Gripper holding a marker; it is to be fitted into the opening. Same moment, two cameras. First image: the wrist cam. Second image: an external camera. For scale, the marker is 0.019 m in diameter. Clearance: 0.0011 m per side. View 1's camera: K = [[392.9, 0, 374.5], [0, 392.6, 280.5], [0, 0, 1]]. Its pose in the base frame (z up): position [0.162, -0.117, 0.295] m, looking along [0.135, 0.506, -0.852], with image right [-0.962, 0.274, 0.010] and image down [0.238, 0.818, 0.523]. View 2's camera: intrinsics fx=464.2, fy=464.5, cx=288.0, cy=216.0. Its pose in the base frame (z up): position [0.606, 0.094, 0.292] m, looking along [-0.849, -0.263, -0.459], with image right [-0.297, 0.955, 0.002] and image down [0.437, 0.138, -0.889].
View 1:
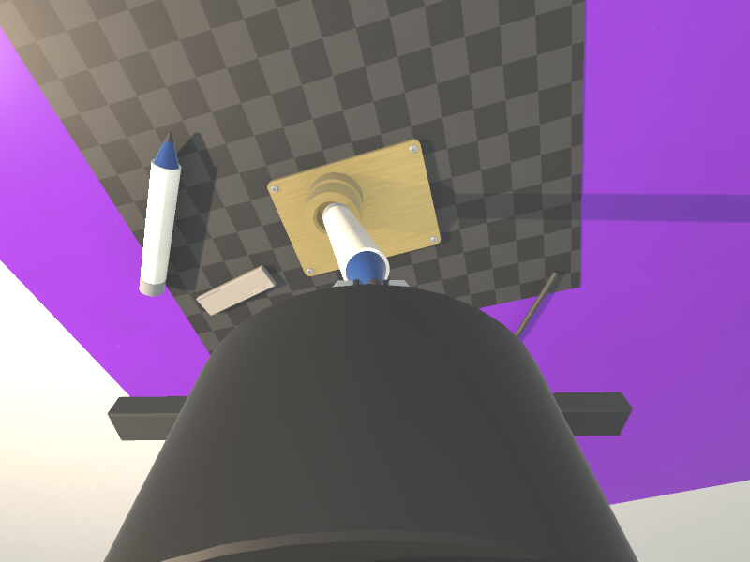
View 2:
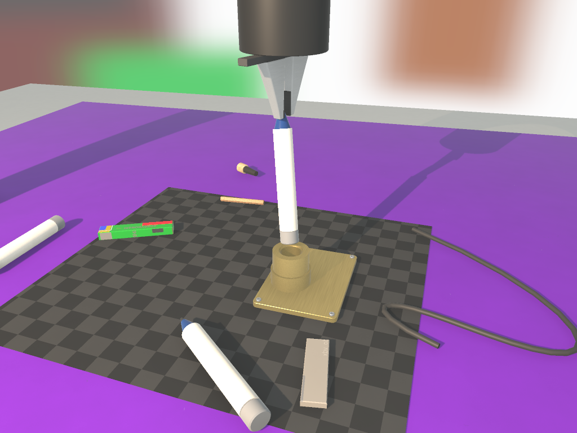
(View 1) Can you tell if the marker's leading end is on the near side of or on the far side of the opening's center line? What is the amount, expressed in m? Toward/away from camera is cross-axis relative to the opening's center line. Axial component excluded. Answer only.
0.0049 m to the near side

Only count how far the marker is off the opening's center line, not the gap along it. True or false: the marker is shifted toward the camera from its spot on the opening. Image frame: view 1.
True

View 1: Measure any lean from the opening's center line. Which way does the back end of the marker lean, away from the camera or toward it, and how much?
Toward the camera, 13.6 degrees.

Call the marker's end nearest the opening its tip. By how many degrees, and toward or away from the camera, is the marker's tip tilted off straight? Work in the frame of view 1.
13.6 degrees, away from the camera.

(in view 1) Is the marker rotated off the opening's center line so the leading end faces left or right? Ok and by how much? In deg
7.4° left

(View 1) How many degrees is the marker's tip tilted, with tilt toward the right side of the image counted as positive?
-7.4°

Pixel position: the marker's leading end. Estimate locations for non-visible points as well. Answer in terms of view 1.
(336, 216)

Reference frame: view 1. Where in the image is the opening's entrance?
(331, 219)

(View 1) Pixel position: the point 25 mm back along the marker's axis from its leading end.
(340, 224)

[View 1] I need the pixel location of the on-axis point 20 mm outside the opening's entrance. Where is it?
(329, 231)

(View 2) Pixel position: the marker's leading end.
(289, 242)

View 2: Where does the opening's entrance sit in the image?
(290, 250)

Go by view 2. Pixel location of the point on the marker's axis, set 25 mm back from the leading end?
(288, 218)

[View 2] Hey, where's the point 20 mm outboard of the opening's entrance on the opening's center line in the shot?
(291, 233)

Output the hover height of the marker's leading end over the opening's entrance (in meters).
0.0058

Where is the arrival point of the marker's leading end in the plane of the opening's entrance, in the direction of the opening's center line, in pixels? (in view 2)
(289, 247)

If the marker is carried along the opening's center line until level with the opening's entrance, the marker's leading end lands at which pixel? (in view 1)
(337, 213)
